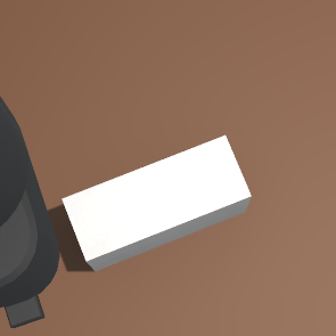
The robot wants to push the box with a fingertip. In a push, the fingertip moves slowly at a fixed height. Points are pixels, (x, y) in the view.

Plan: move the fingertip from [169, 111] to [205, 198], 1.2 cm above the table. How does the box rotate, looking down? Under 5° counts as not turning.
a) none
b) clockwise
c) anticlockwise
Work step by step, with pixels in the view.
In the view, it goes mostly down.
The center of mass is at [157, 205].
The push's line passes right of the center of mass.
Pushing down, right of the center of mass, turns it clockwise.
Answer: b
